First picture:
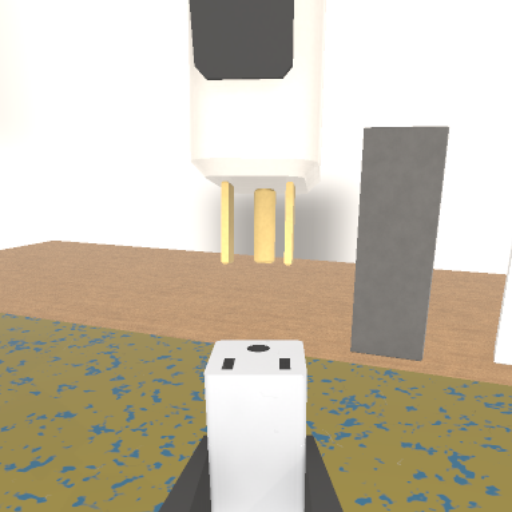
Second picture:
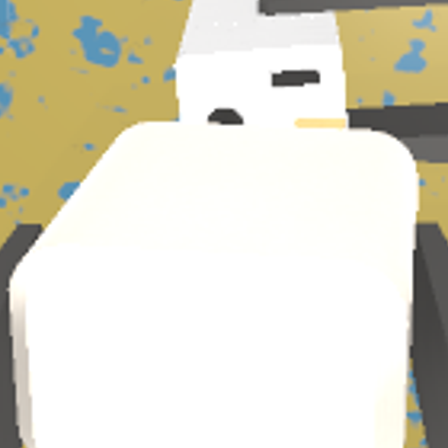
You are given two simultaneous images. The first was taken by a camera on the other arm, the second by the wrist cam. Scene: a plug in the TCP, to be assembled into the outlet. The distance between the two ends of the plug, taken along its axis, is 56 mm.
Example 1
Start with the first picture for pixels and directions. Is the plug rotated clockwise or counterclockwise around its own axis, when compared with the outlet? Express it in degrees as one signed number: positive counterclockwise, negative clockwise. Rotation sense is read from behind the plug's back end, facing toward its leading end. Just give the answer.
-5

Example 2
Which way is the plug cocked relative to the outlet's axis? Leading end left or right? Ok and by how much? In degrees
Left, 1 degree

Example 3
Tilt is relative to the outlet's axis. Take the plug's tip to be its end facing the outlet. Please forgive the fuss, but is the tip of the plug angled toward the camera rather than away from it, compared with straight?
Yes

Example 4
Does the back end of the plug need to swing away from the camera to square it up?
No

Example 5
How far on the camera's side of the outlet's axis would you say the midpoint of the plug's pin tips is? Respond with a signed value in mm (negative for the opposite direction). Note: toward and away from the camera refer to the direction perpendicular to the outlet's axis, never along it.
2.7

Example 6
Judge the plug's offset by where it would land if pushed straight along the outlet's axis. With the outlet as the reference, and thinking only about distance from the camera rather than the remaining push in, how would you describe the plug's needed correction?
Further from the camera
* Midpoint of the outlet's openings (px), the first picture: (257, 356)
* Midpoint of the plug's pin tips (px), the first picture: (261, 263)
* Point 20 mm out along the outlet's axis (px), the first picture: (256, 271)
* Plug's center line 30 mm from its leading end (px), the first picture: (262, 113)
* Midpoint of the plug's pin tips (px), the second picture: (281, 166)
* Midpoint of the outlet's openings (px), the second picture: (264, 121)
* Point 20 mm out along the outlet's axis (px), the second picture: (262, 170)
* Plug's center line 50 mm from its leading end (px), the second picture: (211, 355)
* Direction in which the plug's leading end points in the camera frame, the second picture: [0.13, -0.27, 0.95]
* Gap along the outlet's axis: 22.2 mm
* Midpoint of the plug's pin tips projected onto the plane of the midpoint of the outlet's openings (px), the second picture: (281, 112)
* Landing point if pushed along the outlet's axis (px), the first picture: (262, 360)

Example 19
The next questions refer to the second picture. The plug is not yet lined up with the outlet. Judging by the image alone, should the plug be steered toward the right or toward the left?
Toward the left

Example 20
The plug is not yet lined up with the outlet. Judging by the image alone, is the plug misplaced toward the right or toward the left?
Toward the right

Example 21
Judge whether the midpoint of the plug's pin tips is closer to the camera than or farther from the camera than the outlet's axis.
Closer

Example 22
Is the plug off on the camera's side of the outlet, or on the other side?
the camera's side
